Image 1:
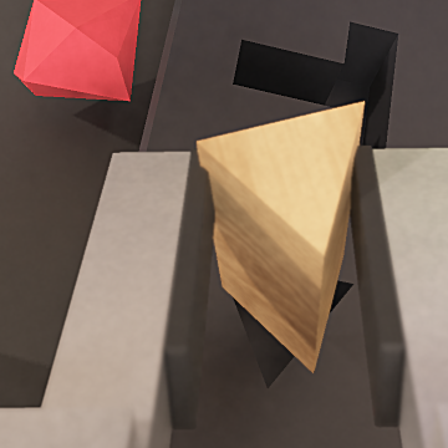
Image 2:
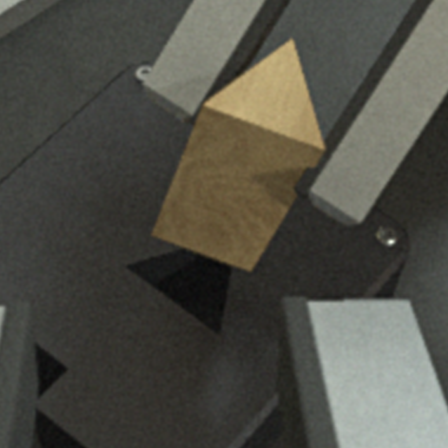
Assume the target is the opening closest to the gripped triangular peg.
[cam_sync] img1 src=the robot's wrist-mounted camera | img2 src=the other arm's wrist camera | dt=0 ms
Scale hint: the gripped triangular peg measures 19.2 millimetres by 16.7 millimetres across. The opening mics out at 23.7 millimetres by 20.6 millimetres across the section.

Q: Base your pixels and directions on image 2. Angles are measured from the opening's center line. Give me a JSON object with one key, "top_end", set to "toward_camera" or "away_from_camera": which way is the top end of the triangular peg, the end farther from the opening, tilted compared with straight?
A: {"top_end": "toward_camera"}
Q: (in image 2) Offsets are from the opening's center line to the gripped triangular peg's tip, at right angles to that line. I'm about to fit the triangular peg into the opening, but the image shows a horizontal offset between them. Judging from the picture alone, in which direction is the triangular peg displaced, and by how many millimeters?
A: Right, 2.0 mm.
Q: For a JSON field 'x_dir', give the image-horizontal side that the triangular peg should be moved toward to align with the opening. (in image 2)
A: left
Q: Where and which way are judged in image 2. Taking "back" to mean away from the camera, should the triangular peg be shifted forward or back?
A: forward
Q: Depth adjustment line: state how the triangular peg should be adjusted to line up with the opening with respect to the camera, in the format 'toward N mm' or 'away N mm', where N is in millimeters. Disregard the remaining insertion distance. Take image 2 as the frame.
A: toward 2.9 mm
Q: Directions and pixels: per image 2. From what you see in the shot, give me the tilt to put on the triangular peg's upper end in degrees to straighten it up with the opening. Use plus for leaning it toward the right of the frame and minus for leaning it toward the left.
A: -10°
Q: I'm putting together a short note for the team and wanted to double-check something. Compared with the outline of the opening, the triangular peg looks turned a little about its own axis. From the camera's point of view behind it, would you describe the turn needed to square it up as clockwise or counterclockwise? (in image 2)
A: Clockwise
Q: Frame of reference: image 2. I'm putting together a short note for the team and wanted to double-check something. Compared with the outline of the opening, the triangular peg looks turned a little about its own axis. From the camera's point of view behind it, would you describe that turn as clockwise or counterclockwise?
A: Counterclockwise
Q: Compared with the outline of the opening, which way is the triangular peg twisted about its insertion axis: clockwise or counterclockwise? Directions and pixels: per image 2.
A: It's twisted counterclockwise.
